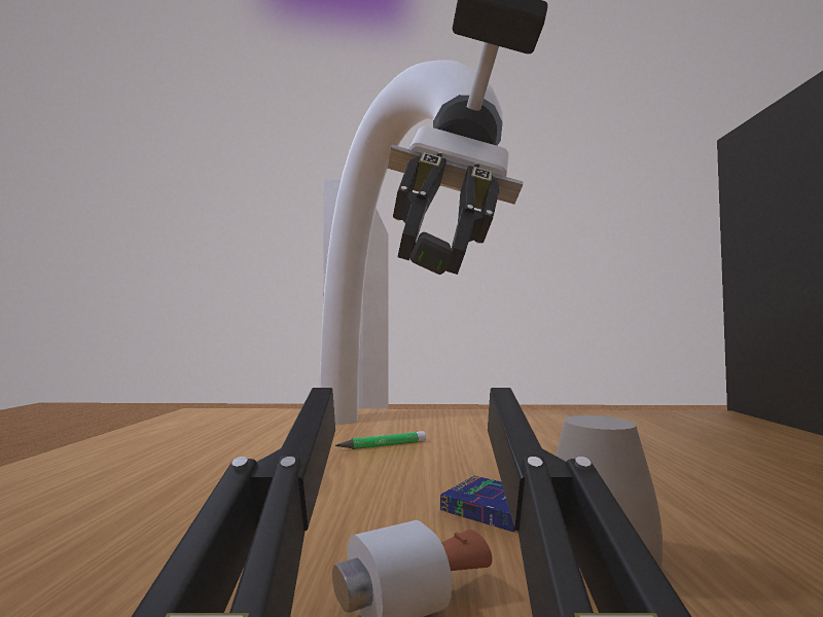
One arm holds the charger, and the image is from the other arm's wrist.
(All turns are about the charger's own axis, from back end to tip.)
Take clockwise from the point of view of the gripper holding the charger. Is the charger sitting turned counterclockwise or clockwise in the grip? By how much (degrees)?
9.1° counterclockwise
